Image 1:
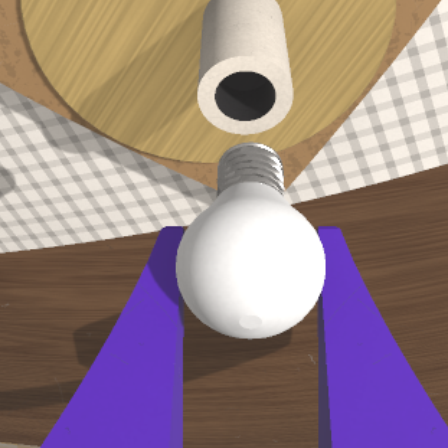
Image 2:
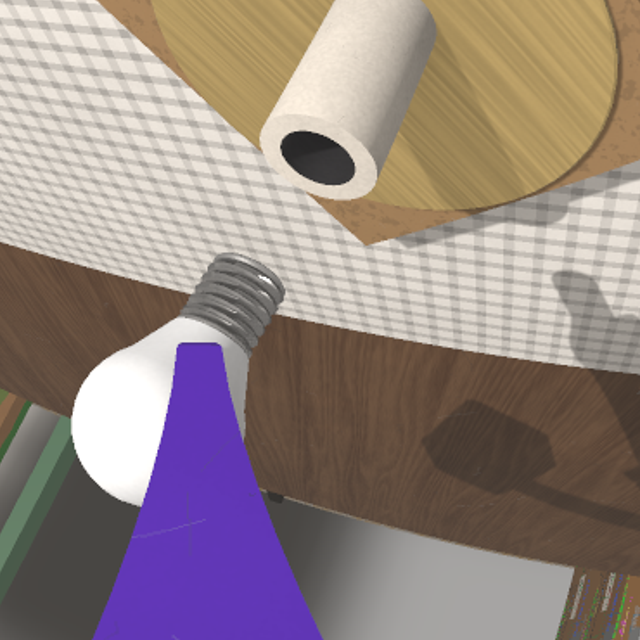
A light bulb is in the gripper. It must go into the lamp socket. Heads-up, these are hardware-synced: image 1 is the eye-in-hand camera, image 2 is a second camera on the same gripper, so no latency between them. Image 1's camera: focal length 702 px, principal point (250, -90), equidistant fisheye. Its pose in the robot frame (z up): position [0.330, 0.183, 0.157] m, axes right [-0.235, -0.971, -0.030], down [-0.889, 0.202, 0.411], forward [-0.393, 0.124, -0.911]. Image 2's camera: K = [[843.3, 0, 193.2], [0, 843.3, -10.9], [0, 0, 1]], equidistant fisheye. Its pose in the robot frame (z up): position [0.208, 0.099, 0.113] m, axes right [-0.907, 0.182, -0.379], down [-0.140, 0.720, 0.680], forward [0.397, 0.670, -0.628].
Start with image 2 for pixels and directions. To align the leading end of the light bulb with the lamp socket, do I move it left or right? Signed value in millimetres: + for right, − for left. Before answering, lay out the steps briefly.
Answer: Leading end at (250, 275), lamp socket at (317, 158)
Gap along the axis ≈ 24.0 mm
Pushed straight in, it lands at (313, 155)
Its miss has a component of 4.7 px left
Scale that way ≈ 6.22 px/mm
Offset = 4.7 / 6.22 = 0.8 mm
Answer: 0.8

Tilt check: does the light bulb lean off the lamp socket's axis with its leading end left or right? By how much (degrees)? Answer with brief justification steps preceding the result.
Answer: Leading end at (250, 275)
30 mm back along its center line: (142, 450)
If it were straight, that would be at (149, 453)
The difference has a component of 7.8 px left
At about 7.71 px/mm, that's 7.8 / 7.71 = 1.0 mm
Its tail end leans asin(1.0 / 30) = 2° that way, so its leading end points right
Answer: right, 2 degrees

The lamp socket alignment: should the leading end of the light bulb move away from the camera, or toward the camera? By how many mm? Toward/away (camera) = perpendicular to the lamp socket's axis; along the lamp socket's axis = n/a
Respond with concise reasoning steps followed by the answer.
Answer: Image 2: leading end at (250, 275), lamp socket at (317, 158)
Image 1: leading end at (250, 166), lamp socket at (245, 96)
Let g be the gap along the axis, d the offset away from image 2's camera, and s the offset to the right in image 2
s ≈ -0.7 mm
In image 2 it looks 19.4 mm out along the axis: 0.82 g + 0.57 d = 19.4
In image 1 it looks 0.5 mm across the axis (right is positive): -0.99 d - 0.12 s = 0.5
Solving: g = 24.0 mm, d = -0.4 mm
Answer: away, 0.4 mm

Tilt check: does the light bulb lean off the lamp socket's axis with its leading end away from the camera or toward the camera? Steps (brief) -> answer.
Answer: If it were straight, the light bulb would be seen about 64° from end-on
It's seen about 66° from end-on
Its tail end leans 66 - 64 = 2° away from the camera, so its leading end points toward the camera
Answer: toward
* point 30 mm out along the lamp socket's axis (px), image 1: (248, 190)
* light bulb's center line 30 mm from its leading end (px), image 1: (250, 286)
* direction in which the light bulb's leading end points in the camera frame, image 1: [0.00, -0.29, 0.96]
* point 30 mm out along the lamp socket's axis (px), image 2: (236, 312)
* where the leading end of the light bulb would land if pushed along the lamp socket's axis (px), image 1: (247, 93)
